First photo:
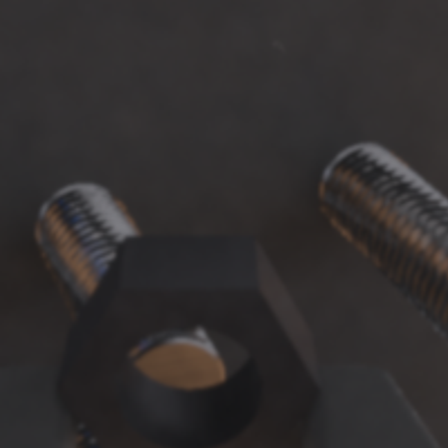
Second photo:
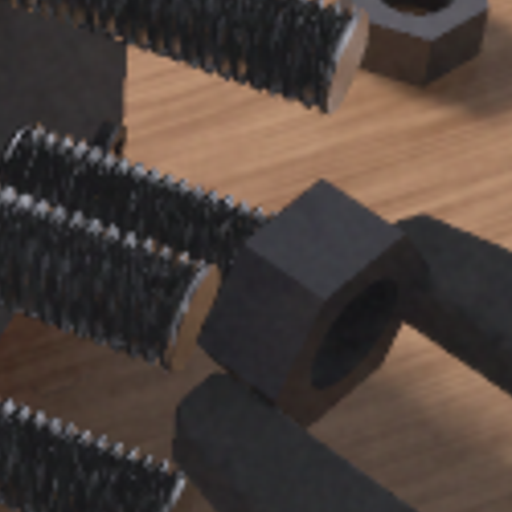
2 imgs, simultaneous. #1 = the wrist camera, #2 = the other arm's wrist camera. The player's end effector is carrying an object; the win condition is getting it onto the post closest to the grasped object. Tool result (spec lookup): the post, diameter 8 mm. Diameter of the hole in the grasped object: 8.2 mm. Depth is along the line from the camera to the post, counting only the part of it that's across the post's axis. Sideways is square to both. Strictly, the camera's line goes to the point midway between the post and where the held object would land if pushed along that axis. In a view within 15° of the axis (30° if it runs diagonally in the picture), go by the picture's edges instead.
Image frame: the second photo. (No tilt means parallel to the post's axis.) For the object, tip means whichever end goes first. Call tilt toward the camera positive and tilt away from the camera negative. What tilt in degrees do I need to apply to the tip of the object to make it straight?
+12°
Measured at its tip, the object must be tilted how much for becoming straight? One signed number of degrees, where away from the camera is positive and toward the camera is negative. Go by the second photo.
-12°
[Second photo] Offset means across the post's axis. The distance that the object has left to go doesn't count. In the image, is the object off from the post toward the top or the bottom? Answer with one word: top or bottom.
top
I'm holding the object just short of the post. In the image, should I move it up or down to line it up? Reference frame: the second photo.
down
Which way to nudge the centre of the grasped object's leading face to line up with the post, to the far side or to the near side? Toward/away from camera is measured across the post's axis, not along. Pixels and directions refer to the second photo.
Far side
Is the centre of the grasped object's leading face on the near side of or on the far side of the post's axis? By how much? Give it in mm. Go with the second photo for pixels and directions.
Near side, 6.0 mm
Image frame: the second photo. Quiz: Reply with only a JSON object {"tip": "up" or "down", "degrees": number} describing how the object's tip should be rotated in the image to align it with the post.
{"tip": "down", "degrees": 13}
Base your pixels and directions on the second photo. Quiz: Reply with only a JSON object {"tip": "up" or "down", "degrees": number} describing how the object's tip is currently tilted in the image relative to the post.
{"tip": "up", "degrees": 13}
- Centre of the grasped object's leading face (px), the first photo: (189, 331)
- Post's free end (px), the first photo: (171, 389)
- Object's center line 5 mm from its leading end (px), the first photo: (189, 374)
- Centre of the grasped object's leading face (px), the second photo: (271, 276)
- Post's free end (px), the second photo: (195, 320)
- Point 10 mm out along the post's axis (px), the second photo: (336, 373)
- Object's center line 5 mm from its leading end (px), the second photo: (332, 318)
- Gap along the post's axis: 4.9 mm
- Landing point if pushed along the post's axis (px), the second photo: (201, 250)
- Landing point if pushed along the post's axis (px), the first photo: (166, 293)
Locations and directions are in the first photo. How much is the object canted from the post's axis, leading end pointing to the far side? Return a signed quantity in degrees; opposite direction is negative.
9
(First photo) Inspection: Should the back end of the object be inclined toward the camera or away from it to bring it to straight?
The back end should be inclined 9° away from the camera.
